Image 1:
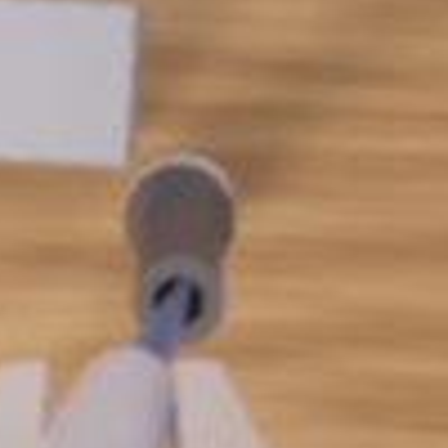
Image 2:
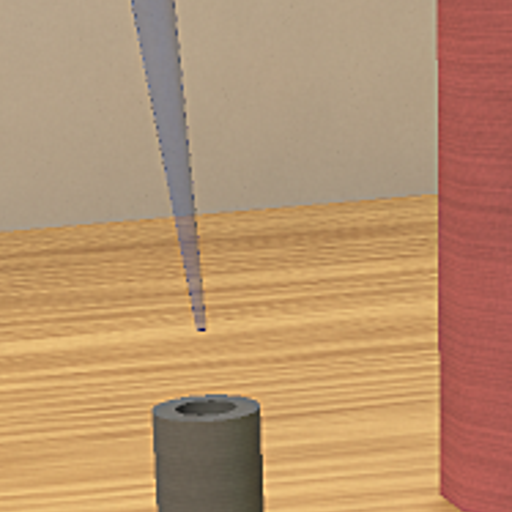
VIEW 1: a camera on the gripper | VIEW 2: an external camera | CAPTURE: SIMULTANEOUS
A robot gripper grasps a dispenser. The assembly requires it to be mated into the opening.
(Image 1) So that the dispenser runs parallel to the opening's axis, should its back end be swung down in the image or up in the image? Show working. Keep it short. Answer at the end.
Tip at (186, 282)
50 mm back along its center line: (134, 386)
If it were straight, that would be at (186, 401)
The difference has a component of 13.9 px up in the image
At about 10.32 px/mm, that's 13.9 / 10.32 = 1.3 mm
Its back end leans asin(1.3 / 50) = 1° that way, so its tip points down in the image
Final answer: Down
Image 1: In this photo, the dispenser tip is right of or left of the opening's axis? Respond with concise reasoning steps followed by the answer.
Tip at (186, 282), opening at (178, 302)
Gap along the axis ≈ 8.2 mm
Pushed straight in, it lands at (186, 269)
Its miss has a component of 7.7 px right
Scale that way ≈ 7.48 px/mm
Offset = 7.7 / 7.48 = 1.0 mm
Final answer: Right
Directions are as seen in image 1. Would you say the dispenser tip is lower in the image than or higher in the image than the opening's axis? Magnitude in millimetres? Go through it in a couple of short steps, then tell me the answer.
Tip at (186, 282), opening at (178, 302)
Gap along the axis ≈ 8.2 mm
Pushed straight in, it lands at (186, 269)
Its miss has a component of 33.1 px up in the image
Scale that way ≈ 7.29 px/mm
Offset = 33.1 / 7.29 = 4.5 mm
Final answer: Higher, 4.5 mm
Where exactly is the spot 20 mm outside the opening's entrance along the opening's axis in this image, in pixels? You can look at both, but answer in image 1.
(177, 341)
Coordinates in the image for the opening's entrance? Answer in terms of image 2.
(206, 407)
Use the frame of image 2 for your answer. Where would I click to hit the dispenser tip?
(201, 330)
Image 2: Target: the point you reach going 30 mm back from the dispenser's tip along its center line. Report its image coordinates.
(163, 70)
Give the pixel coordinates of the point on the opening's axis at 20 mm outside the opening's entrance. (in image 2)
(198, 235)
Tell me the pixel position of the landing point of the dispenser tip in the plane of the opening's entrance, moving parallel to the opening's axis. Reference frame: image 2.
(204, 398)
